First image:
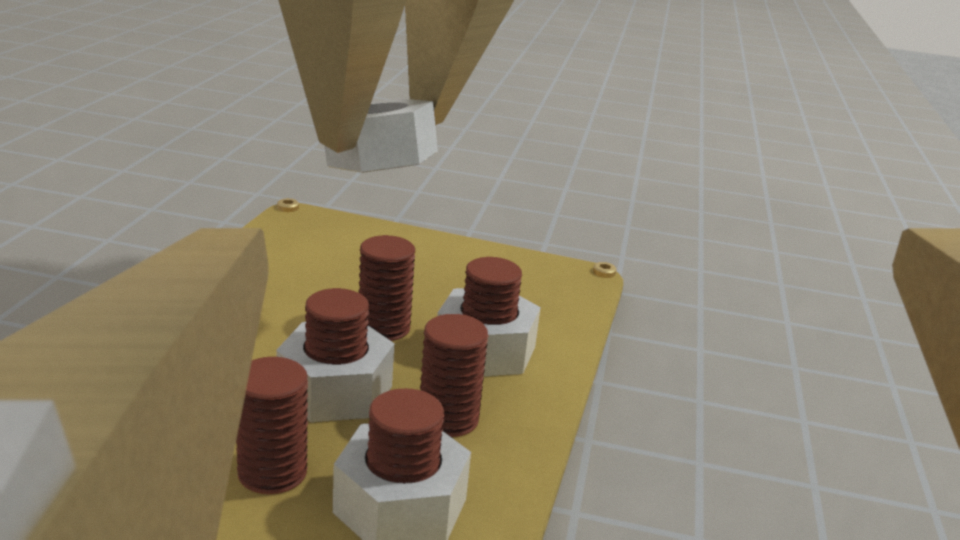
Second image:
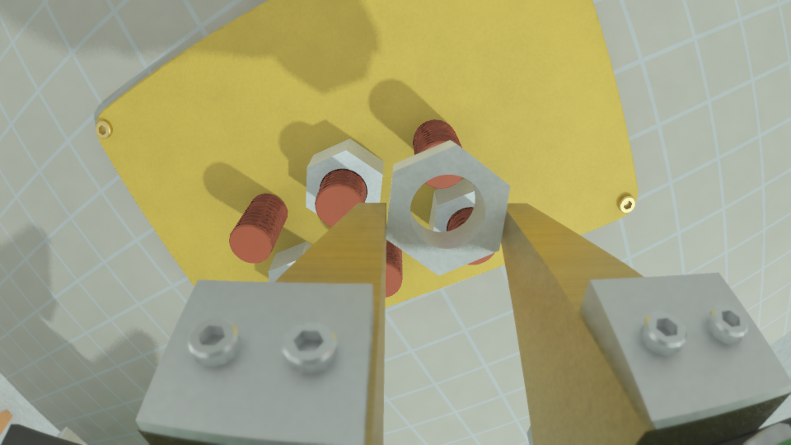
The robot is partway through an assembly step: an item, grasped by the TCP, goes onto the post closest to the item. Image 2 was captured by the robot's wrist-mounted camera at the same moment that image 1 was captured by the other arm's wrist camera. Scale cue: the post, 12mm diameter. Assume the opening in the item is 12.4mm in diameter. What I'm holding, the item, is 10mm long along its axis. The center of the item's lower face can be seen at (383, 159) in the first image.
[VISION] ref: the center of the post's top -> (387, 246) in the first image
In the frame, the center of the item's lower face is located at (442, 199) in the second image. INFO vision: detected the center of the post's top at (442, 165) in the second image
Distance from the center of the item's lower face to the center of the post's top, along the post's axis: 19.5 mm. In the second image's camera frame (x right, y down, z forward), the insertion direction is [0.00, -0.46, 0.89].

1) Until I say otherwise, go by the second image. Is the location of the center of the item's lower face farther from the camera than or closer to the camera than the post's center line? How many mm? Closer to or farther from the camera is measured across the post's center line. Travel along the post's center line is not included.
Closer, 1 mm
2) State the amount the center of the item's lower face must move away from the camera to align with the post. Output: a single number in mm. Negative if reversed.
1
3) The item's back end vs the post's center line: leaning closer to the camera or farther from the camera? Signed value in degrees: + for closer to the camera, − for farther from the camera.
12.6
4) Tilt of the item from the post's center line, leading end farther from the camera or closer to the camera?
Farther
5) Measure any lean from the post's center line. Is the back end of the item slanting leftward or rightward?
It slants rightward.
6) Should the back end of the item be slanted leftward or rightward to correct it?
It should be slanted leftward.
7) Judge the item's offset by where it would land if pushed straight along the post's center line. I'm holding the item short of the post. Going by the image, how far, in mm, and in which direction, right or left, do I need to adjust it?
2 mm, right
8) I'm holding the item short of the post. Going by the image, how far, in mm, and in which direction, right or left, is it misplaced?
2 mm, left
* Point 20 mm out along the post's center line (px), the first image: (392, 156)
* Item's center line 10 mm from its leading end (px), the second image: (448, 212)
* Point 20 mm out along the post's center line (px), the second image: (452, 203)
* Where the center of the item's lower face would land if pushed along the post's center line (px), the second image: (433, 163)
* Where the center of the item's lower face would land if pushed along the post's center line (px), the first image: (379, 248)
